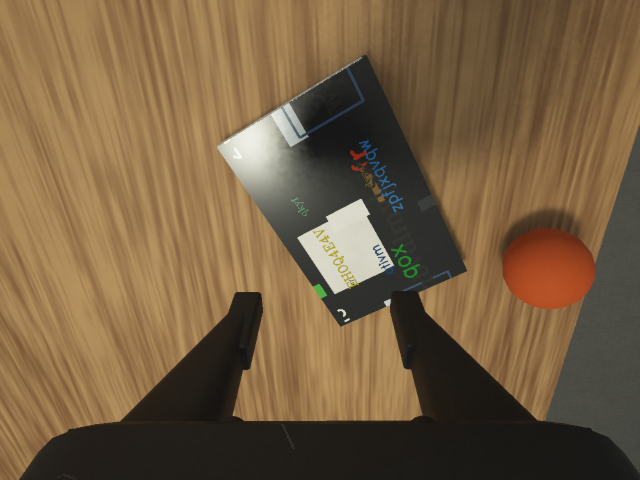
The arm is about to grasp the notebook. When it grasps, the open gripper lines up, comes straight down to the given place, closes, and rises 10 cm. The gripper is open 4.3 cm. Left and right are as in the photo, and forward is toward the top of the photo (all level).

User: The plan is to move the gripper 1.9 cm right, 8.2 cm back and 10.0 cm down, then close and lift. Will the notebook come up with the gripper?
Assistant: No
